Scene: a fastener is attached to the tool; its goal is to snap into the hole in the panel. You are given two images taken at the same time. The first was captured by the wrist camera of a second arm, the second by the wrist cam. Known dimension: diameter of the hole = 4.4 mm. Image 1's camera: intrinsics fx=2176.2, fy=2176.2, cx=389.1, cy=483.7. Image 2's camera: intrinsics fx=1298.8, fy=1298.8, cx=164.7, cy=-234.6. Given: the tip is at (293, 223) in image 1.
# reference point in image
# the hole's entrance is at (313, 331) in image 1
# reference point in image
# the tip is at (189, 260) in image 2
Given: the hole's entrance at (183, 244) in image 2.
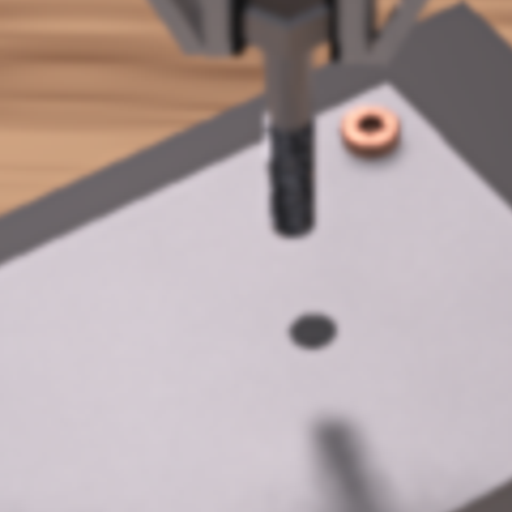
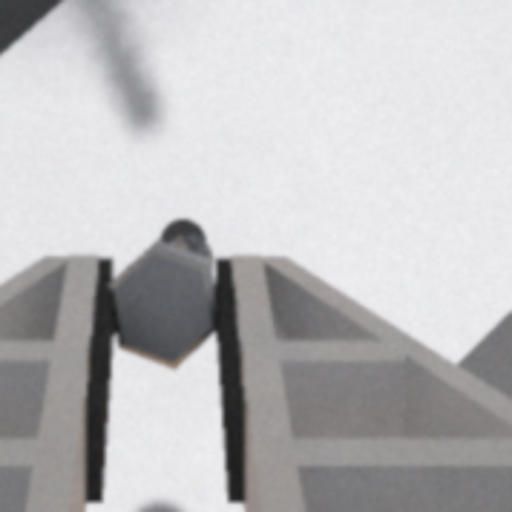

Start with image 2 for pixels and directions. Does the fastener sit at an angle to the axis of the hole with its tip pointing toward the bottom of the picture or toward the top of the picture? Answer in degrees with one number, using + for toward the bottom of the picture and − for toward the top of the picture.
2
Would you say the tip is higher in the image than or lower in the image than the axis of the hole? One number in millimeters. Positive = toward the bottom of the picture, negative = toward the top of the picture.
-0.6
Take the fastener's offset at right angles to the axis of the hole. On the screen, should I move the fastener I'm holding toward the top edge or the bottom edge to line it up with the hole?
bottom
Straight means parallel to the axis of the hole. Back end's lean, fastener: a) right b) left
b
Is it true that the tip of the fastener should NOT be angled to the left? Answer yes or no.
no
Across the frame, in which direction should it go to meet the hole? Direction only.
left
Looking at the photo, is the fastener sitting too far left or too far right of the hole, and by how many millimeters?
Too far right, 0.8 mm
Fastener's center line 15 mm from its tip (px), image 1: (289, 94)
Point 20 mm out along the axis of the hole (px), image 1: (298, 170)
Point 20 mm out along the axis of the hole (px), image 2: (178, 279)
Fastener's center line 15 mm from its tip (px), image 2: (175, 284)
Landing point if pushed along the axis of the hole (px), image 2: (191, 236)
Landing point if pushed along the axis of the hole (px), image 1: (303, 335)
